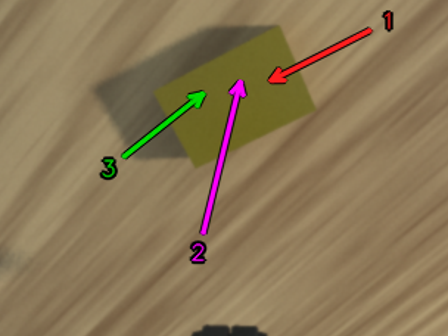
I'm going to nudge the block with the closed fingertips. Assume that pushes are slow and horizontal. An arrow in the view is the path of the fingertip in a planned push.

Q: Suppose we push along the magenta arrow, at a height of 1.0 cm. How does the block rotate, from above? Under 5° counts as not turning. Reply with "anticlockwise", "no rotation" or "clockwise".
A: clockwise
